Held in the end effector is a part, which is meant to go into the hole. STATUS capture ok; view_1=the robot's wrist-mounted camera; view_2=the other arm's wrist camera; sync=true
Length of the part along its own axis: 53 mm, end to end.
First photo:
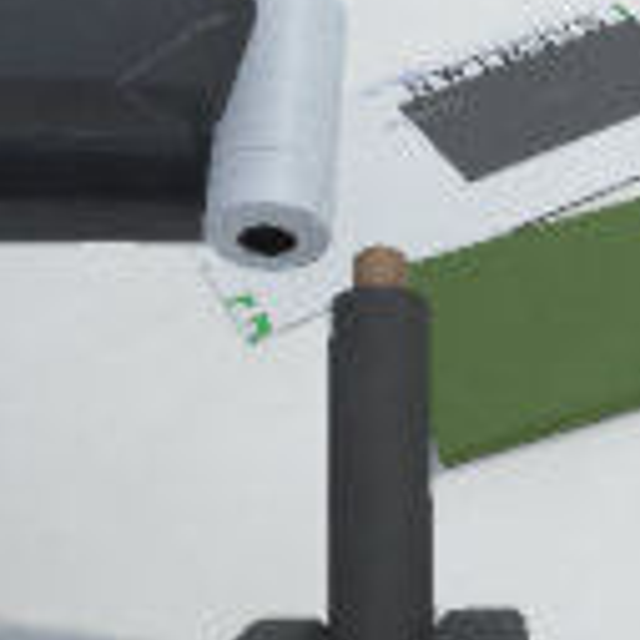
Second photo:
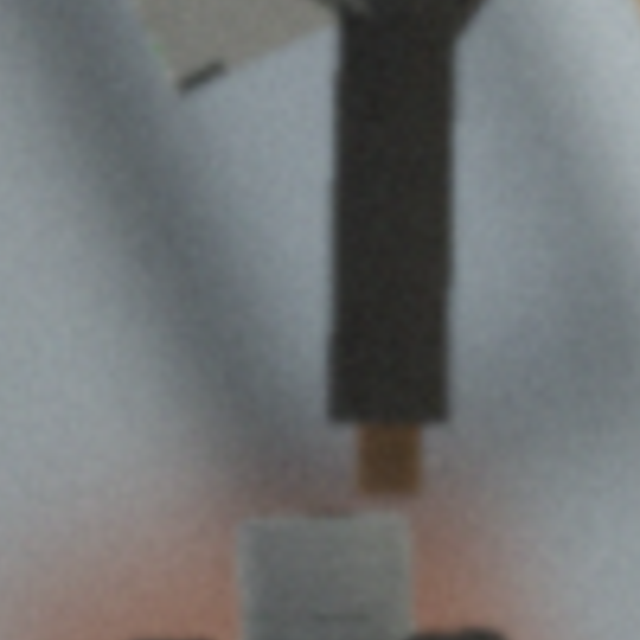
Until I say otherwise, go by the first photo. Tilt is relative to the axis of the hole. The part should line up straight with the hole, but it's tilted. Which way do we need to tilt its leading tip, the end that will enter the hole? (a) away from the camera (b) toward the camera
a

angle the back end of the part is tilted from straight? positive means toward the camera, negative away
-2.1°

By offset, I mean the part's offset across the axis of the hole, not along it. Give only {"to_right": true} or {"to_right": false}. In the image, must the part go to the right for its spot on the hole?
{"to_right": false}

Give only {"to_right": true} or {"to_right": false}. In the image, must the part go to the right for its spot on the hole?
{"to_right": false}
